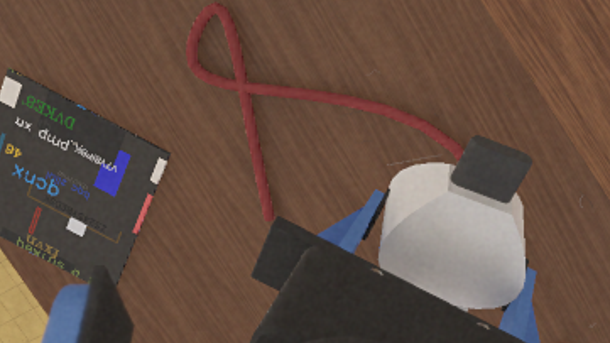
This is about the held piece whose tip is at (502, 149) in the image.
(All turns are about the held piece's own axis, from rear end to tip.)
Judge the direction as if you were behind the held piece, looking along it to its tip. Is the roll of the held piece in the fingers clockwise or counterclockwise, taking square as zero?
Clockwise
